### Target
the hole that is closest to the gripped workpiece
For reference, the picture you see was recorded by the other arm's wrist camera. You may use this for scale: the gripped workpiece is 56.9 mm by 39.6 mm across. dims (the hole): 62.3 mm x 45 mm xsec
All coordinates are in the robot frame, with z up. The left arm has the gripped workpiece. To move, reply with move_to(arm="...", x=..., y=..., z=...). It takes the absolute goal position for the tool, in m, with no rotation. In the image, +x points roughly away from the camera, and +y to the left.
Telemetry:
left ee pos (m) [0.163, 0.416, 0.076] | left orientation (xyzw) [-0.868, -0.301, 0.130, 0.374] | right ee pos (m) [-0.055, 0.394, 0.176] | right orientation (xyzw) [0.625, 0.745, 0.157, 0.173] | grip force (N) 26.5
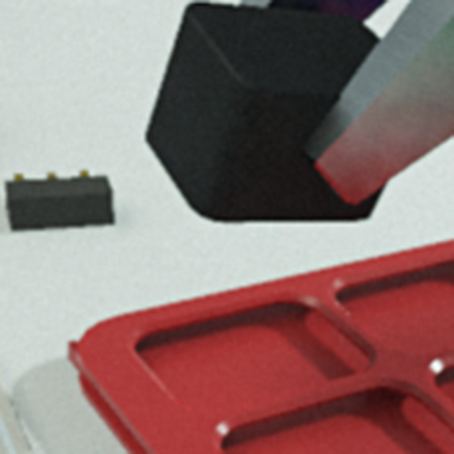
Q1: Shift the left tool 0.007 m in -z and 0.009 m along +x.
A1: move_to(arm="left", x=0.172, y=0.416, z=0.069)

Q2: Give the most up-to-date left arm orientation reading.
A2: [-0.868, -0.301, 0.130, 0.374]
